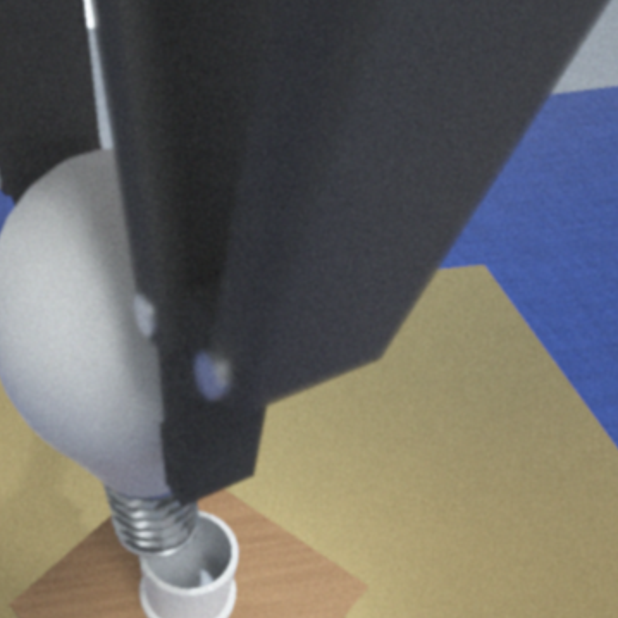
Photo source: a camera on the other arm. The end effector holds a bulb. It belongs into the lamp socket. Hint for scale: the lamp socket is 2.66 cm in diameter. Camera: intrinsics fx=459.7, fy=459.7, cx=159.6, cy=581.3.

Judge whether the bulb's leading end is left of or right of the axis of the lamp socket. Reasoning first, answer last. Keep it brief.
Bottom at [157, 526], lamp socket at [188, 549]
Gap along the axis ≈ 3.2 mm
Pushed straight in, it lands at [157, 532]
Its miss has a component of 30.4 px left
Scale that way ≈ 3.26 px/mm
Offset = 30.4 / 3.26 = 9.3 mm
Answer: Left
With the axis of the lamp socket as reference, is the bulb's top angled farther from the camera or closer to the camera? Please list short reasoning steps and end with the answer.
If it were straight, the bulb would be seen about 34° from end-on
It's seen about 41° from end-on
Its top leans 41 - 34 = 7° farther from the camera, so its bottom points closer to the camera
Answer: Farther
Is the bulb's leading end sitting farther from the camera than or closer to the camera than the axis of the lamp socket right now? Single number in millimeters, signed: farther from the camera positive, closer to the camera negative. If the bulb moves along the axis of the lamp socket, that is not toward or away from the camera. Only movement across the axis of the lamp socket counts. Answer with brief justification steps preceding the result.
Bottom at [157, 526], lamp socket at [188, 549]
Gap along the axis ≈ 3.2 mm
Pushed straight in, it lands at [157, 532]
Its miss has a component of 18.7 px farther from the camera
Scale that way ≈ 2.78 px/mm
Offset = 18.7 / 2.78 = 6.7 mm
Answer: 6.7
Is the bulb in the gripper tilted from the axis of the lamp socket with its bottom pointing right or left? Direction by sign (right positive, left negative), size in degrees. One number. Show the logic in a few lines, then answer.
Bottom at [157, 526]
50 mm back along its center line: [136, 373]
If it were straight, that would be at [145, 391]
The difference has a component of 9.7 px left
At about 4.75 px/mm, that's 9.7 / 4.75 = 2.0 mm
Its top leans asin(2.0 / 50) = 2° that way, so its bottom points right
Answer: 2
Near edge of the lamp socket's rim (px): [190, 589]
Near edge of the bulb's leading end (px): [157, 557]
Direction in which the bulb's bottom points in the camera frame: [0.08, 0.55, 0.83]
